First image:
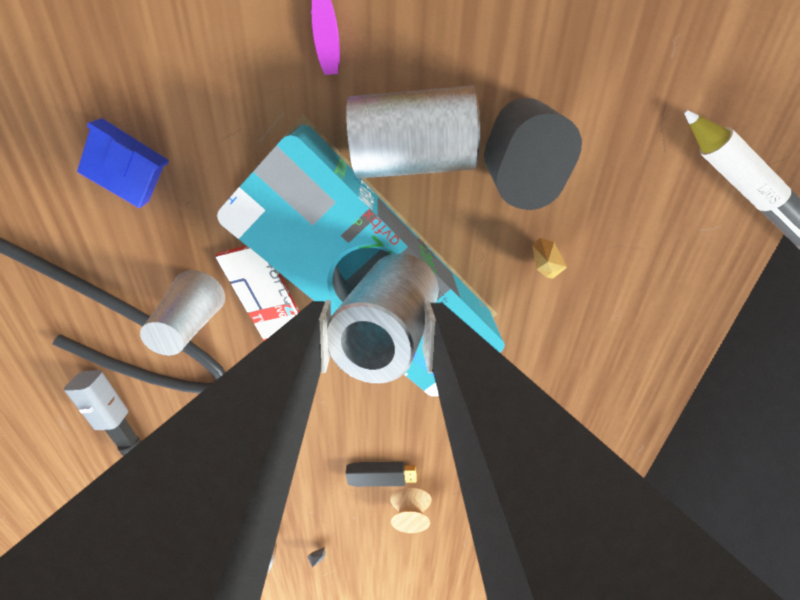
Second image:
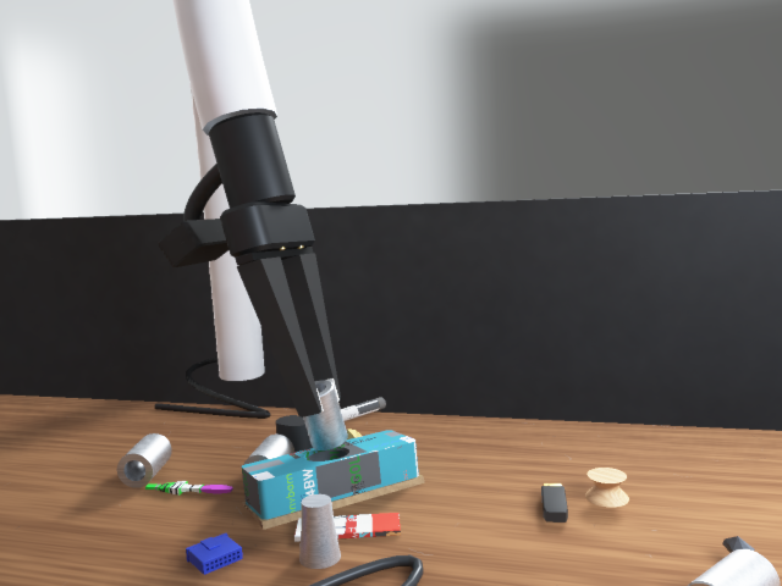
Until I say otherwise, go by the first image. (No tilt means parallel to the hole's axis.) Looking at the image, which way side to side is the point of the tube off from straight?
Right
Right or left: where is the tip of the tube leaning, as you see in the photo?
right
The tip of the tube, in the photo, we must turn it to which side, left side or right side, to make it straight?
left
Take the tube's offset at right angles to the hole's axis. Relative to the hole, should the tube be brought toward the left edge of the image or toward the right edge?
It should be brought toward the left edge.
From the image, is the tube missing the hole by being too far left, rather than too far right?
No
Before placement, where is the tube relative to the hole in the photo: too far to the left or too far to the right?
It's too far to the right.
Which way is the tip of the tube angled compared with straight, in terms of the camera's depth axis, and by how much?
Away from the camera, 4°
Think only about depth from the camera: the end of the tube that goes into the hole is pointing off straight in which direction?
Away from the camera
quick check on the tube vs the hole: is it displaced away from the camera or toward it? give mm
toward the camera, 1.7 mm
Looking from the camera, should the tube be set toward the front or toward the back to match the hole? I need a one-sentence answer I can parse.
It should be set toward the back.
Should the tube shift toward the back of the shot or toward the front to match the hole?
Toward the back
